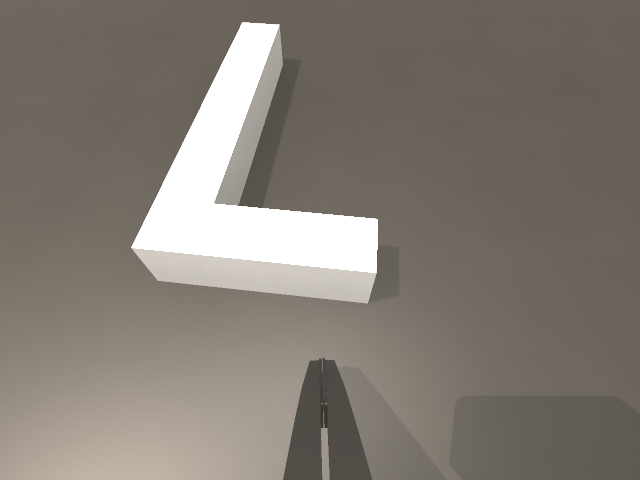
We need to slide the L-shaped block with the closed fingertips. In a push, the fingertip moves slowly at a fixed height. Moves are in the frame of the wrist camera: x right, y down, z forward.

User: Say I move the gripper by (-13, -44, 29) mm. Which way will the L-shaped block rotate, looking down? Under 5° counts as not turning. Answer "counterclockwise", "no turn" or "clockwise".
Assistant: no turn
